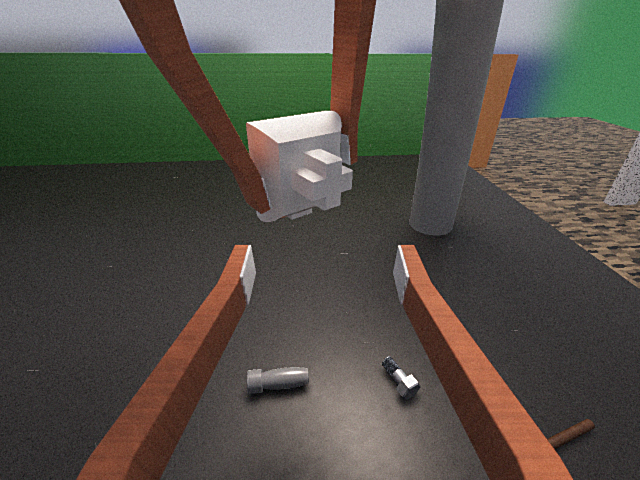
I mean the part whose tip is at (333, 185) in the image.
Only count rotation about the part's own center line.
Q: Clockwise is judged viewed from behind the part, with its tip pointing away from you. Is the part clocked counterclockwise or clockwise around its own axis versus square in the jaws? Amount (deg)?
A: 12° counterclockwise
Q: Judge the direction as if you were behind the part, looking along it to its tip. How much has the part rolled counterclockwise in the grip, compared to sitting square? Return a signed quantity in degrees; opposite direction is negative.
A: 12
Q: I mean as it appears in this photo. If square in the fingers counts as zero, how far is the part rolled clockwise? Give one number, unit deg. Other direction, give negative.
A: 12
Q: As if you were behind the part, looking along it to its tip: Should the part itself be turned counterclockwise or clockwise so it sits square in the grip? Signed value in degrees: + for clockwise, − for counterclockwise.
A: 12
